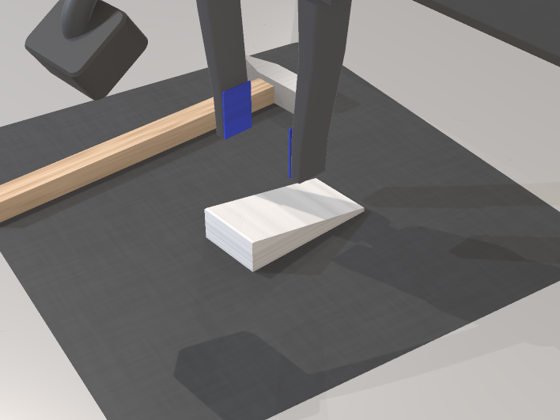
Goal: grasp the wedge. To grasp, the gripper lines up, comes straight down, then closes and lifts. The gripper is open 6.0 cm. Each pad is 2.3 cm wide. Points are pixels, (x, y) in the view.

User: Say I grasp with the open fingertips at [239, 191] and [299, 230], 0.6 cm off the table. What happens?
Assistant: A finger hits the wedge on the way in.
